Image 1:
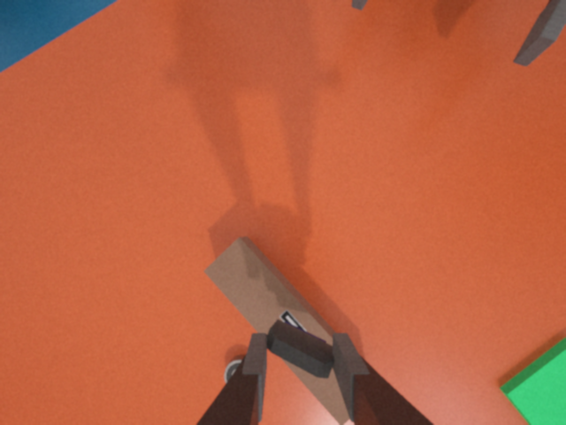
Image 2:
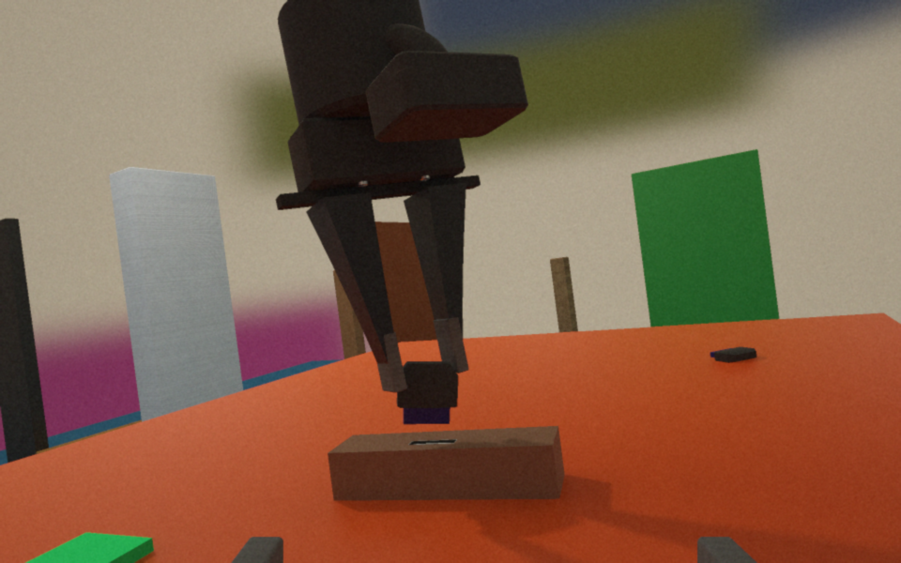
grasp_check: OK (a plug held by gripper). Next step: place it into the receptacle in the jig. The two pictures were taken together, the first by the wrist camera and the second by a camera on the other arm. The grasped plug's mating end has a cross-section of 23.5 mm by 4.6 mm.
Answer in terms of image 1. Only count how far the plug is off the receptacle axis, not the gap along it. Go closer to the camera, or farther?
Farther.

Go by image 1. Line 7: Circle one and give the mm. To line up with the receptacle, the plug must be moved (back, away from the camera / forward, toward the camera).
Back, away from the camera, 1 mm

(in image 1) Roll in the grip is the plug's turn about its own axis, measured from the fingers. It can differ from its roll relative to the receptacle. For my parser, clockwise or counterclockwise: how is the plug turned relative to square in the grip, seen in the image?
clockwise

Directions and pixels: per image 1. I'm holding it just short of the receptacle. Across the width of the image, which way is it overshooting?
To the right.

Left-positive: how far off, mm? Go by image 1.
-3 mm

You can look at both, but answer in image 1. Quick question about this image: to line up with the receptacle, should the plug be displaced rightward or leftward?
It should be displaced leftward.

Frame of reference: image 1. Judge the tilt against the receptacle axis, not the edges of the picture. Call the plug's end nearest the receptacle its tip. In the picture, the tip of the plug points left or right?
right

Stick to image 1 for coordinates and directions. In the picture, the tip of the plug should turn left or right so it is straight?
left

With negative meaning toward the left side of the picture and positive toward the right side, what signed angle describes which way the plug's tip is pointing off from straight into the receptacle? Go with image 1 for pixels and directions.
+7.1°

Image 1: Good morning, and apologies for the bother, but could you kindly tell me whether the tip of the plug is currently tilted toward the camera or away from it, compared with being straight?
Away

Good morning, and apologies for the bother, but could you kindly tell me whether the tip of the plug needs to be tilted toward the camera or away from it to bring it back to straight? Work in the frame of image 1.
Toward

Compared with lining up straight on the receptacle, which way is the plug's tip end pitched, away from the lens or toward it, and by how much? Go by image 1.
Away from the lens, 6.6°

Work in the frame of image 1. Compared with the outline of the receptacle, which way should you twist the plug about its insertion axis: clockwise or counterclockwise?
Twist it clockwise.
